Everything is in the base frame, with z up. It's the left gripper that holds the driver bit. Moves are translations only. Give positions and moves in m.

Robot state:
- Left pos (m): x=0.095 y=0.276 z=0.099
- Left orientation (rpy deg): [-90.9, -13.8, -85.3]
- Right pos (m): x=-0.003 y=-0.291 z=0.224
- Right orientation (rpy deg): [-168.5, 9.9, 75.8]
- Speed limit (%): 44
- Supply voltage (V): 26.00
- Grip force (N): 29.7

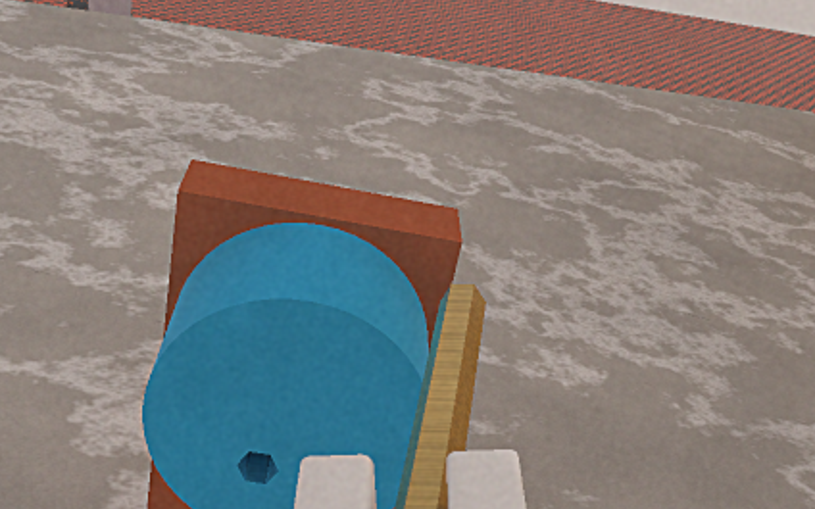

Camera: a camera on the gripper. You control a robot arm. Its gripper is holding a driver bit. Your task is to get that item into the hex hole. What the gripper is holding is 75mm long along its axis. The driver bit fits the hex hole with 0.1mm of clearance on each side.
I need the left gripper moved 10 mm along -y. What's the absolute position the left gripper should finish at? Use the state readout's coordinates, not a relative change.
x=0.095 y=0.266 z=0.099
